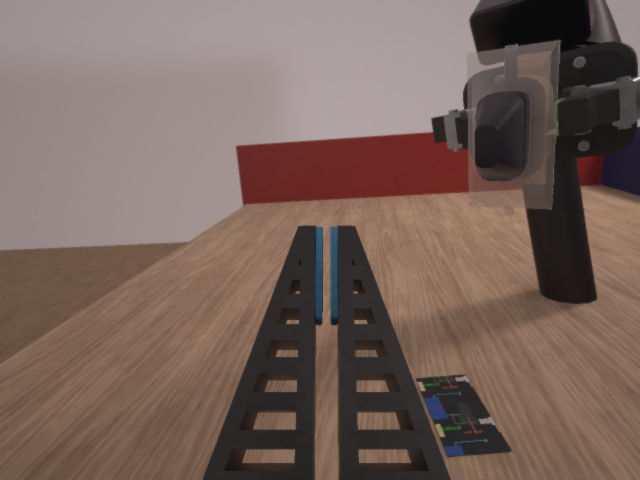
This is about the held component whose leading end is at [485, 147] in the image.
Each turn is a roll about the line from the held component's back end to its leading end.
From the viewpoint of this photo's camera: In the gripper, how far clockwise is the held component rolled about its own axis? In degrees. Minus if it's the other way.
6
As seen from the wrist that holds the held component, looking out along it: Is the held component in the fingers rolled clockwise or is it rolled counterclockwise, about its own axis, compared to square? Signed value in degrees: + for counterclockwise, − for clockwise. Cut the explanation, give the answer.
6
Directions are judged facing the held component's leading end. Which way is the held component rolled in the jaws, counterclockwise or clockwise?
clockwise
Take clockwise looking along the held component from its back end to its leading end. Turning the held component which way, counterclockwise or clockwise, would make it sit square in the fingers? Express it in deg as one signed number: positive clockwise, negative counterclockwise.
6
